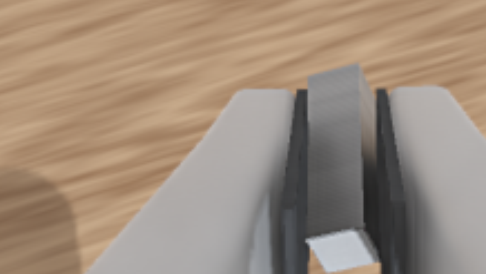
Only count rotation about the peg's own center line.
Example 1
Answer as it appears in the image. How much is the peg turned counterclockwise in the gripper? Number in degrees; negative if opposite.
19
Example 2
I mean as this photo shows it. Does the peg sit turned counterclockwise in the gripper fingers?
yes
